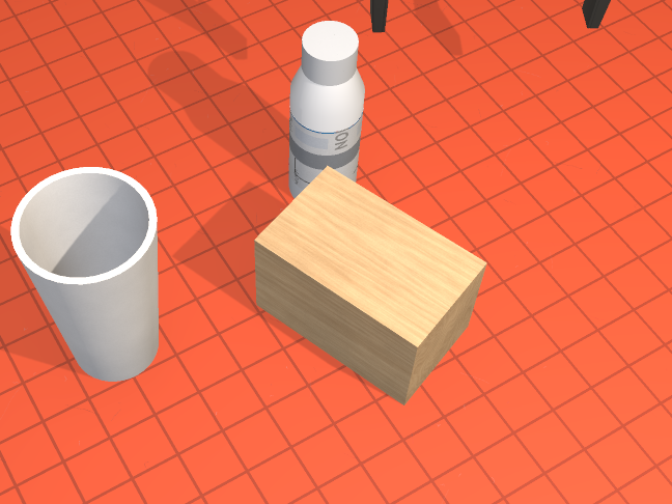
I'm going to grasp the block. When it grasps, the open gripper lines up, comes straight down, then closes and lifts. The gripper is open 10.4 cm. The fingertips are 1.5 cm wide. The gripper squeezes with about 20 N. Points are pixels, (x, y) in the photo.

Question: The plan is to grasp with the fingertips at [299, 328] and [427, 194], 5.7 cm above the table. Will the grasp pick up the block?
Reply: Yes.
